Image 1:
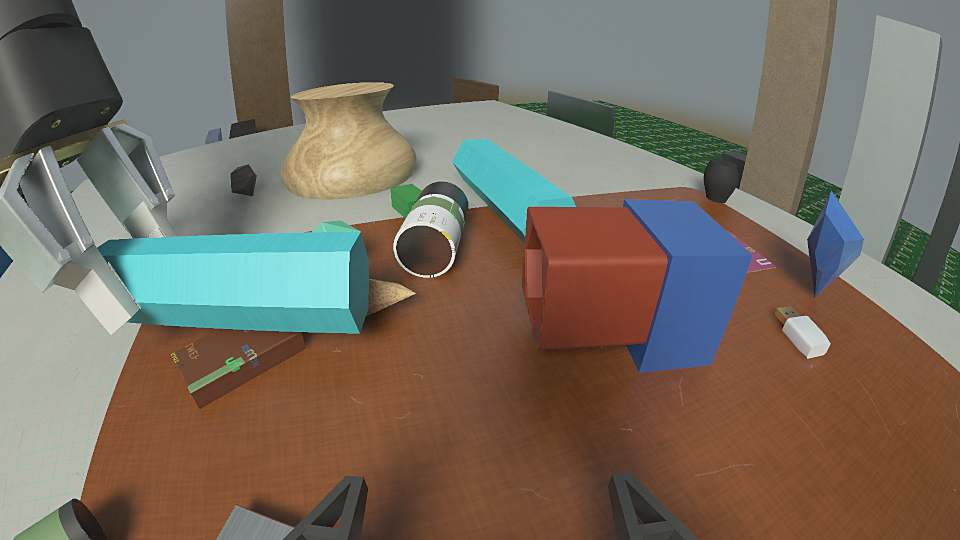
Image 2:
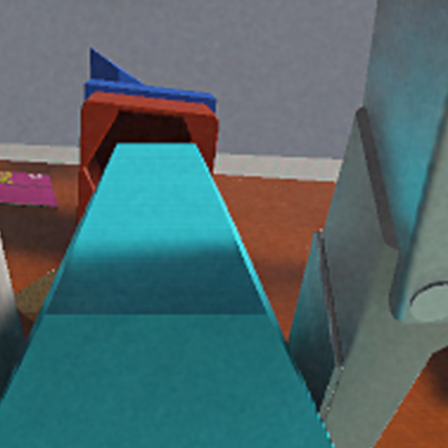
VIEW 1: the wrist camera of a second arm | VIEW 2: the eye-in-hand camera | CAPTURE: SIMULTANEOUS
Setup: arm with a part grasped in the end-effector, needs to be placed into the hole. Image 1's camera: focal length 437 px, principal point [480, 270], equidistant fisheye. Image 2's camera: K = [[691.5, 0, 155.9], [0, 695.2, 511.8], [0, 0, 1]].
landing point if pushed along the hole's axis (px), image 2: [153, 175]
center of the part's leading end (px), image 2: [156, 217]
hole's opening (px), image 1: [532, 275]
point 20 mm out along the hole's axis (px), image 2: [146, 184]
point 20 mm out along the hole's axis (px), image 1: [482, 276]
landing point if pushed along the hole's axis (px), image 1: [533, 278]
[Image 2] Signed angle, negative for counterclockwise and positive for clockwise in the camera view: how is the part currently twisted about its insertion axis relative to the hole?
-6°
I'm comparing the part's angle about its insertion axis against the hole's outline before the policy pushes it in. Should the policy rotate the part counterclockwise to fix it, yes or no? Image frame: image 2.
No.
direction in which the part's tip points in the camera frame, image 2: [0.00, -0.55, 0.83]
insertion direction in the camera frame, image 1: [1.00, -0.02, 0.06]
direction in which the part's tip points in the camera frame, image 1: [1.00, 0.00, 0.05]
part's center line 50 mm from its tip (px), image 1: [247, 281]
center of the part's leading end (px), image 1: [359, 282]
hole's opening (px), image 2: [145, 174]
